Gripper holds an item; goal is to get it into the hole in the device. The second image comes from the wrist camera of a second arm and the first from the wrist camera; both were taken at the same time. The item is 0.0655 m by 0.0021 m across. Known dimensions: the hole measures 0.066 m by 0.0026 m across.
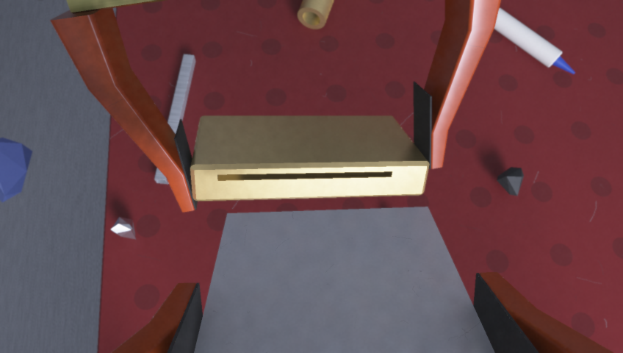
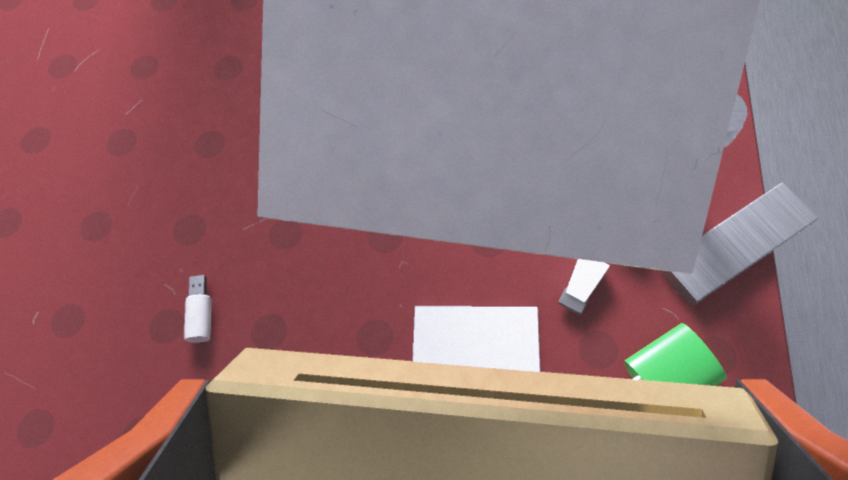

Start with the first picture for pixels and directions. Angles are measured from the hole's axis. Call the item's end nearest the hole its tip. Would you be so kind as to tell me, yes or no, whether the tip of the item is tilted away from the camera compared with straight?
Yes
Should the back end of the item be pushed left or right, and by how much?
Right, 6°
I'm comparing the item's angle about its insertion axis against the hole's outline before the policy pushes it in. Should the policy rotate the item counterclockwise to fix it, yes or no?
No.
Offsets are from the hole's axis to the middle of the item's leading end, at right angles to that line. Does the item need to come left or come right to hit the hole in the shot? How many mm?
Left, 3.4 mm
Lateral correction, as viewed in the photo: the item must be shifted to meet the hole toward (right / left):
Left
